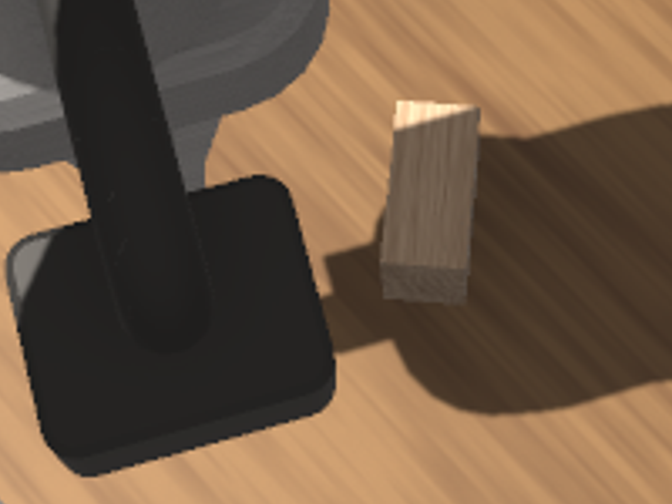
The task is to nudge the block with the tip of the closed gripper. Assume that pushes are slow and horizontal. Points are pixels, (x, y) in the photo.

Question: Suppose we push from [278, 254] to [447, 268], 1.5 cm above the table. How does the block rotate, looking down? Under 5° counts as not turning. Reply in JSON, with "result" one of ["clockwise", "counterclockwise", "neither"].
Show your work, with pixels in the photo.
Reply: In the photo, it goes mostly right.
The center of mass is at [431, 203].
The push's line passes below the center of mass.
Pushing right, below the center of mass, turns it counterclockwise.
Answer: {"result": "counterclockwise"}
